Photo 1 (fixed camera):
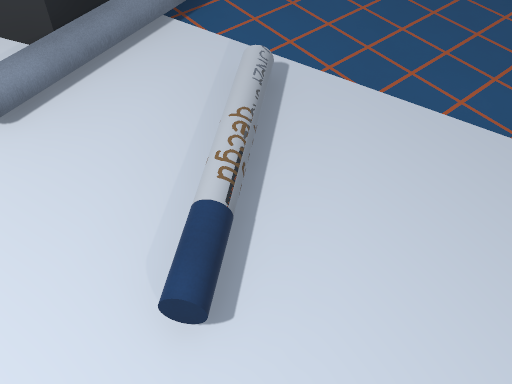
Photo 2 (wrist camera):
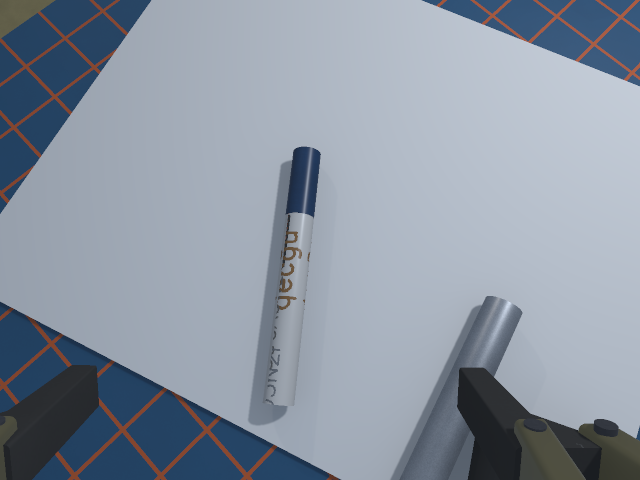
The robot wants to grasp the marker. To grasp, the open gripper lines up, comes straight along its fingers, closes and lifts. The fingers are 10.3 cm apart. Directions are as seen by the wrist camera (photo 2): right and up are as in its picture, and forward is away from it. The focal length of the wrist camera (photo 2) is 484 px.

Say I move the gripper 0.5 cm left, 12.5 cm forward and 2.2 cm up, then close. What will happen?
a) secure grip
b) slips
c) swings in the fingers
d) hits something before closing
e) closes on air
a

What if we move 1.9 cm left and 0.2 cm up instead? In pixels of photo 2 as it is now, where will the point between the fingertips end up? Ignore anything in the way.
(212, 380)

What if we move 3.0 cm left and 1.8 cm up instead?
(172, 324)

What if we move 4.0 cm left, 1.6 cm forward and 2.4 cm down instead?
(156, 446)

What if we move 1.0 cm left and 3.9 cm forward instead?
(259, 354)

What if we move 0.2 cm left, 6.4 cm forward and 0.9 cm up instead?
(287, 318)

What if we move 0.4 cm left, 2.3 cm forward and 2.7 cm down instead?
(273, 448)

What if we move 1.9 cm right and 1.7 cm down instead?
(345, 447)
